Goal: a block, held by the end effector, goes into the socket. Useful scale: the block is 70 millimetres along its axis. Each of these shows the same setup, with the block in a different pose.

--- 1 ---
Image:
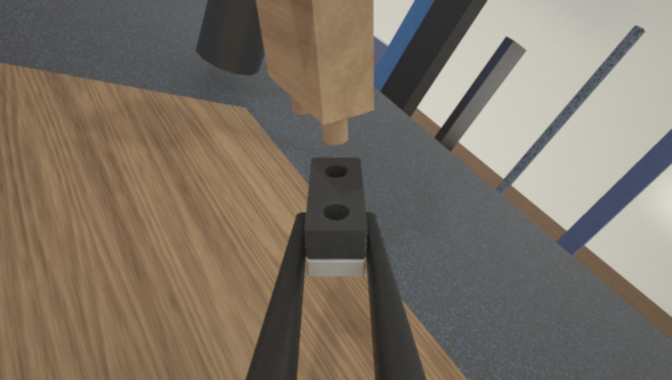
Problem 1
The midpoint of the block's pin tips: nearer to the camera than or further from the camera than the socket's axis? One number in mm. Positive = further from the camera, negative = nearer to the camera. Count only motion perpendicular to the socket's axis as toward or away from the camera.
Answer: 6
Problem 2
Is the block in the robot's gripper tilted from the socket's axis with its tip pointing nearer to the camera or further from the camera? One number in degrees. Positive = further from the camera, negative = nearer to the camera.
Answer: 1
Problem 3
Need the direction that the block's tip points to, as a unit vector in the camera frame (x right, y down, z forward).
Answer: [0.06, 0.80, 0.60]
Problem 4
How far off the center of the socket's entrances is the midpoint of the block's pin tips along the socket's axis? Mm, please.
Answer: 25 mm

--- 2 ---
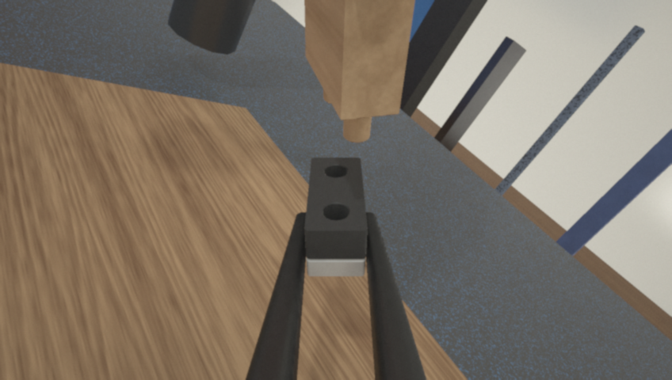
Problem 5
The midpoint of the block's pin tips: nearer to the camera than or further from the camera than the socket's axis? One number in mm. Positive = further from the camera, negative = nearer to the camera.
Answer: 2
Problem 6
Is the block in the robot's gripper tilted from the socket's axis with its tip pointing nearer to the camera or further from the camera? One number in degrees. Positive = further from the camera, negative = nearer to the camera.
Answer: 4
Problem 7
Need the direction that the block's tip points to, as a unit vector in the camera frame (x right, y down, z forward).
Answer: [-0.03, 0.78, 0.63]
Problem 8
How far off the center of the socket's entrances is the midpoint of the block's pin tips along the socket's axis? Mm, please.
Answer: 30 mm

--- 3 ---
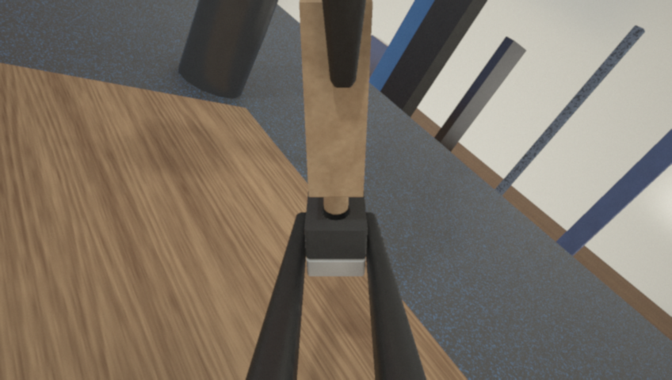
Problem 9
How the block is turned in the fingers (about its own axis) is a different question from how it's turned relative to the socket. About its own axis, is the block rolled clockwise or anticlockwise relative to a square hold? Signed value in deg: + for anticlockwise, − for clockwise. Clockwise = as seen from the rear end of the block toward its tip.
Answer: 0
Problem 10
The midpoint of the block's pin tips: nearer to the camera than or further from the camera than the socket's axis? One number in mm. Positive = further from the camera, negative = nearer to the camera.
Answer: 0
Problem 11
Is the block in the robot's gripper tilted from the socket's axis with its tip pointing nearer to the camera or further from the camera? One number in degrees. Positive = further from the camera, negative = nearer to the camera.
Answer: 0
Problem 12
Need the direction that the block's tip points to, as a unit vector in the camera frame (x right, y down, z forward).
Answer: [0.00, 0.82, 0.58]
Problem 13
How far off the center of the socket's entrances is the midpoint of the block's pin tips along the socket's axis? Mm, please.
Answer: 1 mm

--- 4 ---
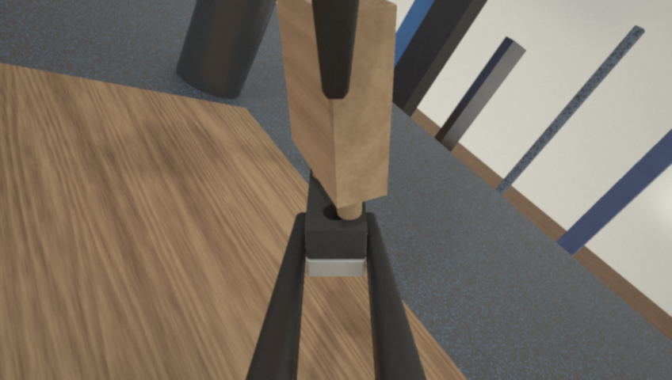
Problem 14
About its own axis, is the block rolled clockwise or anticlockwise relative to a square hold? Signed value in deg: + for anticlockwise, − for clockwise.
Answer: 22
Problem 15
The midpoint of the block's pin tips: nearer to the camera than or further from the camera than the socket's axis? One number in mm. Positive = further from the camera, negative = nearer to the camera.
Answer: -3
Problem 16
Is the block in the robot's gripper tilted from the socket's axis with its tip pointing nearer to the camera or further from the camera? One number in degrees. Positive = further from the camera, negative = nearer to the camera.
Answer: 1
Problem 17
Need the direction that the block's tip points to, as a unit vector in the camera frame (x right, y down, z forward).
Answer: [0.03, 0.81, 0.59]
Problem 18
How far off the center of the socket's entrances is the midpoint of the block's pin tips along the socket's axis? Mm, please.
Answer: 0 mm
